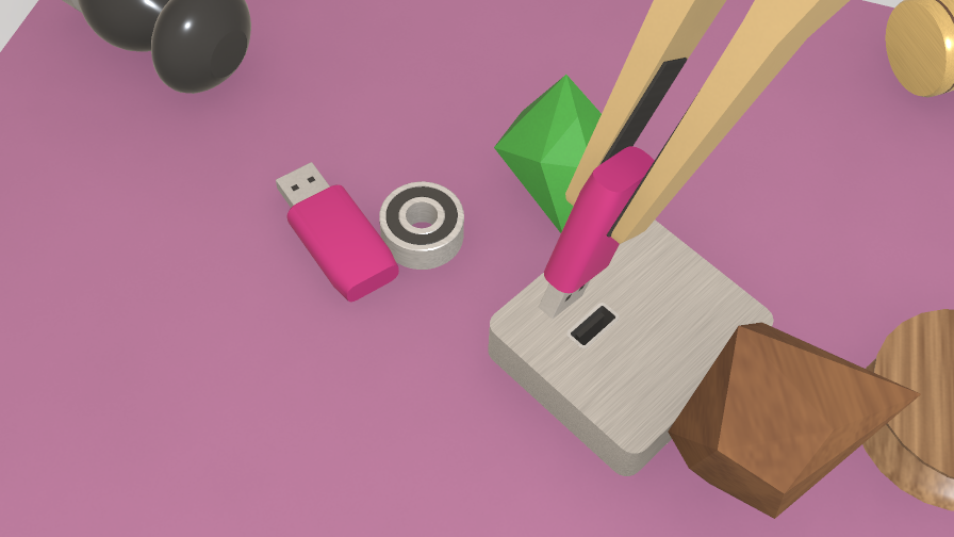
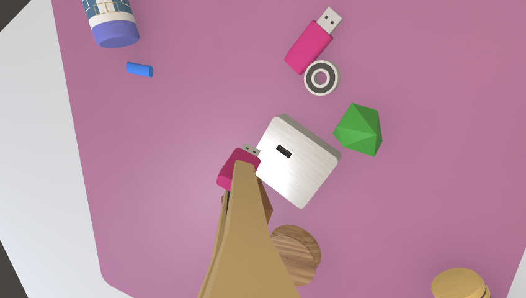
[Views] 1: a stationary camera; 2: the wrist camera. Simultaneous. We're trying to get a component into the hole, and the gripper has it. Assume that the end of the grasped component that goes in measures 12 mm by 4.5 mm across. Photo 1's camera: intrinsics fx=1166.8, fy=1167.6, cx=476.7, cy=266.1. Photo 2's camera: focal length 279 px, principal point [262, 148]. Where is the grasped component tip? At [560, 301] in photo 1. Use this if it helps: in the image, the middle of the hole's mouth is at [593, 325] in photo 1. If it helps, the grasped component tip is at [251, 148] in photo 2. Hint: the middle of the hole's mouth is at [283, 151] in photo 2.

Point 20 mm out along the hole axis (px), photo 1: [601, 284]
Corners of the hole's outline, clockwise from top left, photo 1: [569, 333], [602, 304], [616, 317], [583, 346]
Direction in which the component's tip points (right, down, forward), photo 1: [-0.25, 0.64, 0.72]
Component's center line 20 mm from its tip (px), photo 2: [243, 163]
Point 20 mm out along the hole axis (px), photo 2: [273, 159]
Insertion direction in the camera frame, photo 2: [0.43, -0.27, 0.86]
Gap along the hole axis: 28.1 mm
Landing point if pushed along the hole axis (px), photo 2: [268, 139]
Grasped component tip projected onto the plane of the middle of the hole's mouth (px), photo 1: [551, 358]

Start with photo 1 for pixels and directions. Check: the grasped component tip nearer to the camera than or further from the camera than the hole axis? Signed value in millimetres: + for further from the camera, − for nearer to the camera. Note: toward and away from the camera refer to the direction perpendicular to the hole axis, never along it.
-11.9

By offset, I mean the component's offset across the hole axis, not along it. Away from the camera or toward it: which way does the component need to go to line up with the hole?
away

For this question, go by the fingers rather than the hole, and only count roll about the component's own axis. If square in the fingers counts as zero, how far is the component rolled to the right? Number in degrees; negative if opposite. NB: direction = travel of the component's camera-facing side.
0

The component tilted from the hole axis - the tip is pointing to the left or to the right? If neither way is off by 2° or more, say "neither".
Left

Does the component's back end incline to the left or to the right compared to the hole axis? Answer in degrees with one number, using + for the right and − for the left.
11

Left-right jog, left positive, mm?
-9.0 mm

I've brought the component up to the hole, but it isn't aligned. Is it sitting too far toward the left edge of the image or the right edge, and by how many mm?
The left edge, 9.0 mm

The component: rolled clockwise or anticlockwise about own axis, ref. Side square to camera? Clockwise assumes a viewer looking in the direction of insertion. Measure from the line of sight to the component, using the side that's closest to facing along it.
Clockwise

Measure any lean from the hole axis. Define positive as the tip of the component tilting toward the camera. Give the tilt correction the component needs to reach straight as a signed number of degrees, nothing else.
-11

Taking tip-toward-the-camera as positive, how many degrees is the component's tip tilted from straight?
11 degrees

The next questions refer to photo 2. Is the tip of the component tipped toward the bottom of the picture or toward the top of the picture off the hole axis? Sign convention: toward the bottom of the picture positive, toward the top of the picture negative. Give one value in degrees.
-10

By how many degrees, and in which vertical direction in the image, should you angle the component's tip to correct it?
10° down
